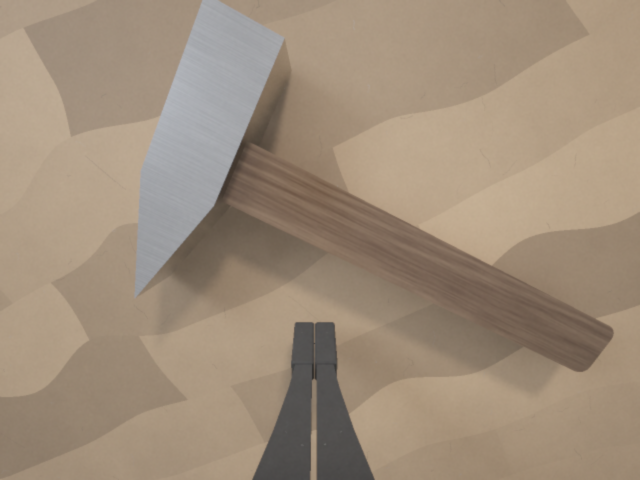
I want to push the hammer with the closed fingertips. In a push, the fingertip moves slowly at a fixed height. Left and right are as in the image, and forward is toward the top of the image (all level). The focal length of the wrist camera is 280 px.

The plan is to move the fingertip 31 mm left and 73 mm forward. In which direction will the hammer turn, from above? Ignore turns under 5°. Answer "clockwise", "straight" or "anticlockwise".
anticlockwise

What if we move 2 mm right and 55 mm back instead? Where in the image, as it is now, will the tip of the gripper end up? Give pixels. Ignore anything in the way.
[319, 442]

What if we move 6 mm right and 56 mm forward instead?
[329, 189]
